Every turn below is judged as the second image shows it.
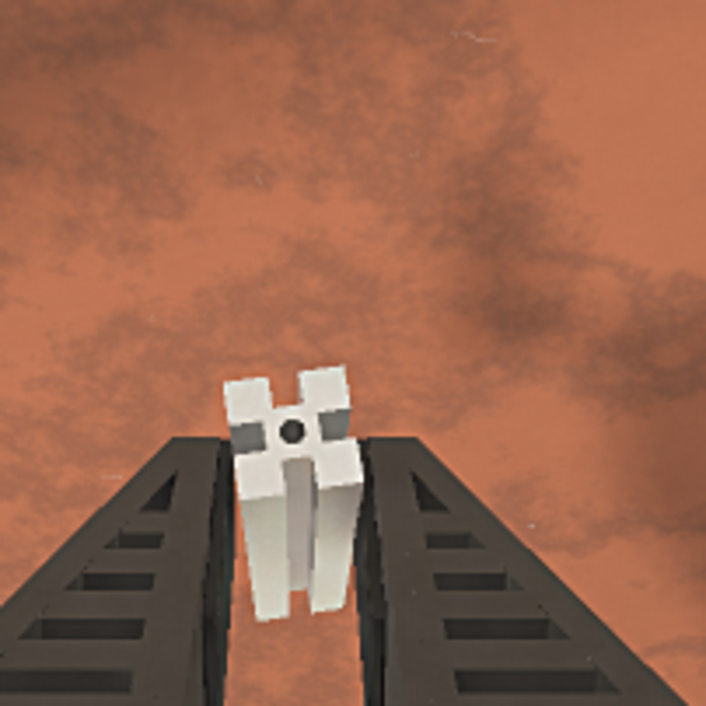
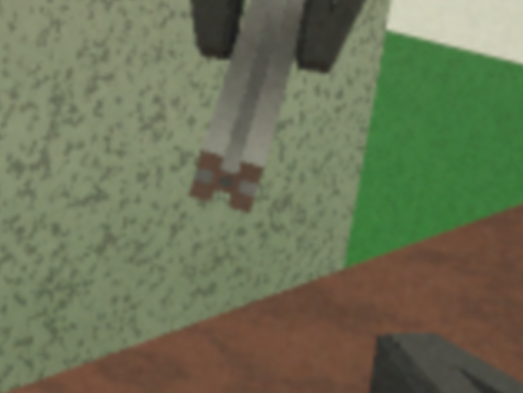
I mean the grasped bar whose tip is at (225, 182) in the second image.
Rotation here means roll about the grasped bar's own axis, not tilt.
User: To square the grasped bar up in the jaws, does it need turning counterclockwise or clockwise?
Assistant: counterclockwise
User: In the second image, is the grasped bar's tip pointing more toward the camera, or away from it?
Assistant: toward
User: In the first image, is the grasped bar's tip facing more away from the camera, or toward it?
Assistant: away
